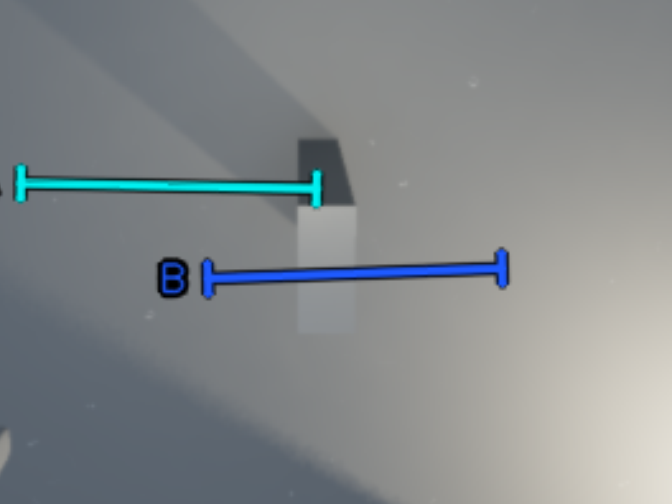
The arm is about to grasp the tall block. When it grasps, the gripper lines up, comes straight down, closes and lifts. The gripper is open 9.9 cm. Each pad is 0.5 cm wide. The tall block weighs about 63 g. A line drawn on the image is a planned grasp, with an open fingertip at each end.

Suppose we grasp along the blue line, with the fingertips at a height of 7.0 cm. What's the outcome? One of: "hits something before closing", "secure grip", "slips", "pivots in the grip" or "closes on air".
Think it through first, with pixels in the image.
Open fingertips: (207, 278) and (502, 268)
Way in: clear.
The fingers overlap it by 4.5 cm from their tips.
Width at the pads: 2.0 cm
Once gripped, the pads press on it head-on.
Weight: about 63 g
Center of mass: (321, 219), 1.7 cm horizontally from the middle of where it's gripped
The pads can hold that.
Answer: secure grip
